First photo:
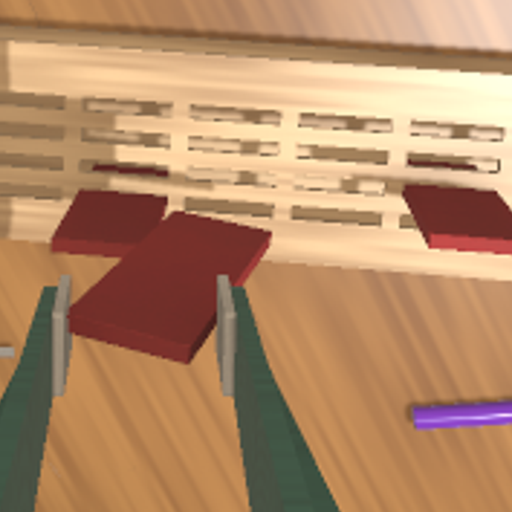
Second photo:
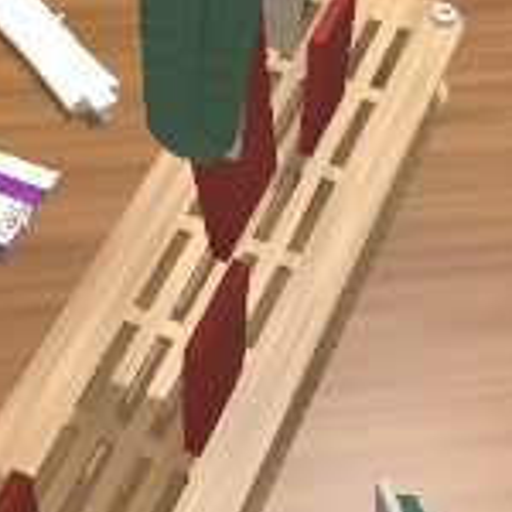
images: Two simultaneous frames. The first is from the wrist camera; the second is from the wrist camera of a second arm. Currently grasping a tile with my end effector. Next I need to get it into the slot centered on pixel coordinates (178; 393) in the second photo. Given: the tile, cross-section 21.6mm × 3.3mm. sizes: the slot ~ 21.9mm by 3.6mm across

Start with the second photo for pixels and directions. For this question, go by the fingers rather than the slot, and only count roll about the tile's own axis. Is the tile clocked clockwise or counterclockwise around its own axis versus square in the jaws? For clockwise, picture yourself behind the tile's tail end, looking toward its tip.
clockwise
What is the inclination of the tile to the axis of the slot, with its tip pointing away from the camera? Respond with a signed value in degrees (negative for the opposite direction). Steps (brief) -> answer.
If it were straight, the tile would be seen about 38° from end-on
It's seen about 26° from end-on
Its tail end leans 38 - 26 = 12° towards the camera, so its tip points away from the camera
Answer: +12
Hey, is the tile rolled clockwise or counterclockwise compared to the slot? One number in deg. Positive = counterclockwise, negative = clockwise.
-3
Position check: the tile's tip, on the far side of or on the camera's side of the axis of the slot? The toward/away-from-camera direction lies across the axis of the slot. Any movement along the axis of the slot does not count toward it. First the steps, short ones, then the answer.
The second photo: tip at (244,212), slot at (178,393)
The first photo: tip at (222,227), slot at (124,168)
Let g be the gap along the axis, d the offset away from the second photo's camera, and s the offset to the right in the second photo
s ≈ 12.2 mm
In the second photo it looks 33.3 mm out along the axis: 0.5 g + 0.86 d - 0.04 s = 33.3
In the first photo it looks 2.5 mm out along the axis: 0.3 g - 0.67 d + 0.68 s = 2.5
Solving: g = 29.8 mm, d = 22.0 mm
Answer: far side
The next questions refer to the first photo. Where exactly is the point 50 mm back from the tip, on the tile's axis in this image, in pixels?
(143,317)
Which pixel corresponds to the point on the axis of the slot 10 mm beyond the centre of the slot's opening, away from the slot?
(118,180)
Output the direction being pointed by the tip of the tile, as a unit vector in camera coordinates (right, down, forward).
[0.32, -0.17, 0.93]
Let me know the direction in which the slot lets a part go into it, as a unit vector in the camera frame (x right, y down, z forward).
[0.09, -0.20, 0.98]
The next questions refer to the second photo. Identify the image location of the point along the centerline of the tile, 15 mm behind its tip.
(239,175)
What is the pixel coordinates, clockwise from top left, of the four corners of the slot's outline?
(193,347), (209,353), (163,442), (146,435)
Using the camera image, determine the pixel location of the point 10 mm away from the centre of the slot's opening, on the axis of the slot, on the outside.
(178,367)
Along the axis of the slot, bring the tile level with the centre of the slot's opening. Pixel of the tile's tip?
(240,301)
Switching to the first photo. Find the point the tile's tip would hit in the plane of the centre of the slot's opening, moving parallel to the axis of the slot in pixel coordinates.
(225,186)
